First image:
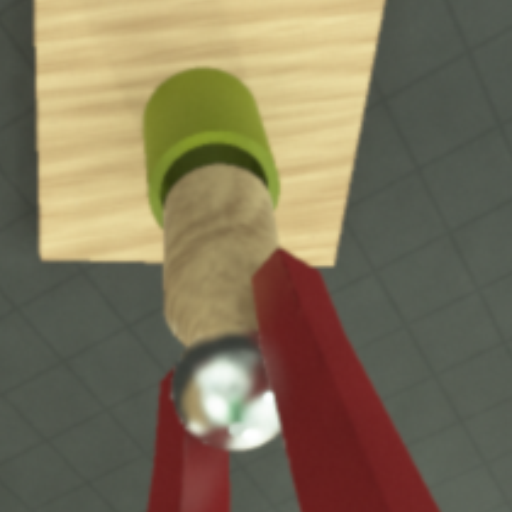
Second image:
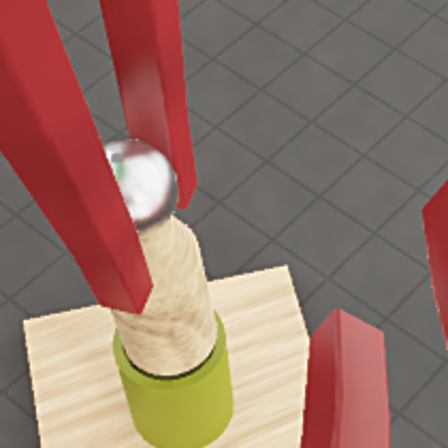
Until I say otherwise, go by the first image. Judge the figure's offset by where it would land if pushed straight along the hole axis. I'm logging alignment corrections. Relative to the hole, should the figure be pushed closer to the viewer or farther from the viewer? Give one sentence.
It should be pushed closer to the viewer.

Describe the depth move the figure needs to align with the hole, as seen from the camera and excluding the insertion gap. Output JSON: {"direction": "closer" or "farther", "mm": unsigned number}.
{"direction": "closer", "mm": 2}

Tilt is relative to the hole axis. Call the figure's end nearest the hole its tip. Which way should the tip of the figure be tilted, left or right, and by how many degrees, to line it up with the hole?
Left, 3 degrees

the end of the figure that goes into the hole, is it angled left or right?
right
